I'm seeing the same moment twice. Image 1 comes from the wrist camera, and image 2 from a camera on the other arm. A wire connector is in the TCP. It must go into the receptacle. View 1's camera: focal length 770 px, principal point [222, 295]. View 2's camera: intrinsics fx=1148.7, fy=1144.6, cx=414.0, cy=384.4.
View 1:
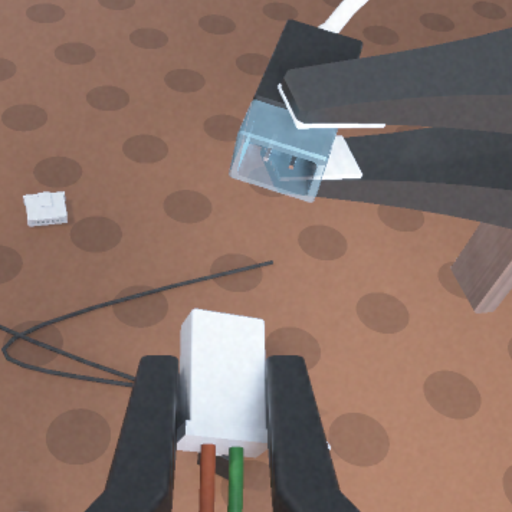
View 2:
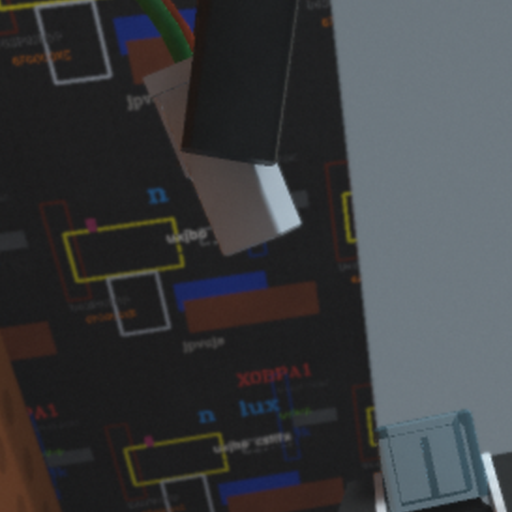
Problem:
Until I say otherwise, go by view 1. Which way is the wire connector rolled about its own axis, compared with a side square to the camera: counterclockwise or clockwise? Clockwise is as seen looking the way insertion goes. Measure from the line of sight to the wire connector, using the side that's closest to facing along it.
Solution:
Clockwise
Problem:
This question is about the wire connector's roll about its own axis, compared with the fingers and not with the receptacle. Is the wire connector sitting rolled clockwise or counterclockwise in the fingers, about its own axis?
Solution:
Clockwise
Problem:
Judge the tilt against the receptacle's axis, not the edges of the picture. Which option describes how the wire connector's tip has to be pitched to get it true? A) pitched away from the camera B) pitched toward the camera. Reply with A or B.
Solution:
A
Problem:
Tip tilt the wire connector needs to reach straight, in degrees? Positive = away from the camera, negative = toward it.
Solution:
+10°
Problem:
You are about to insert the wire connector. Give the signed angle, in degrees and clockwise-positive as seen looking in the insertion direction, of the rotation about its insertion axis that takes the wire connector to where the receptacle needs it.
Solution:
-12°
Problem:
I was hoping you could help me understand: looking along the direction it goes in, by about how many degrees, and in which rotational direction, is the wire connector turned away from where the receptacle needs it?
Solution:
12° clockwise
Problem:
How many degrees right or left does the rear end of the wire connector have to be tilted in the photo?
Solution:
18° left.
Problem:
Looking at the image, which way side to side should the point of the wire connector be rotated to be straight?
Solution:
Right
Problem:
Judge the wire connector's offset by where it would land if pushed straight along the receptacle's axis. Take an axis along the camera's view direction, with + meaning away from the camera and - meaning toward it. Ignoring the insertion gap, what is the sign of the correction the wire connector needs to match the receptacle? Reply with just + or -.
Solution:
-
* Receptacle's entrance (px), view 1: [276, 169]
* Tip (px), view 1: [222, 322]
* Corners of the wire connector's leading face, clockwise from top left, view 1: [193, 307], [265, 318], [249, 336], [179, 325]
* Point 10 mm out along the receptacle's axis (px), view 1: [261, 210]
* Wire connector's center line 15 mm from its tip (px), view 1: [222, 416]
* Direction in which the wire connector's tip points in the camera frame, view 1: [0.00, -0.88, 0.47]
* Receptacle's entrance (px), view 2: [420, 425]
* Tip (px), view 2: [264, 240]
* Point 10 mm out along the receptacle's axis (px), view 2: [401, 332]
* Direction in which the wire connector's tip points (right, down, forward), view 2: [0.36, 0.92, 0.18]
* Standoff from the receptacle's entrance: 2.28 cm
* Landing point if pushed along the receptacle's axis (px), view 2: [305, 449]
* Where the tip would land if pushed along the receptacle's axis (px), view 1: [258, 221]
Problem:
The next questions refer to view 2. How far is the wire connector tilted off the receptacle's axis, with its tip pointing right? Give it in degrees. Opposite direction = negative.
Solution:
+10
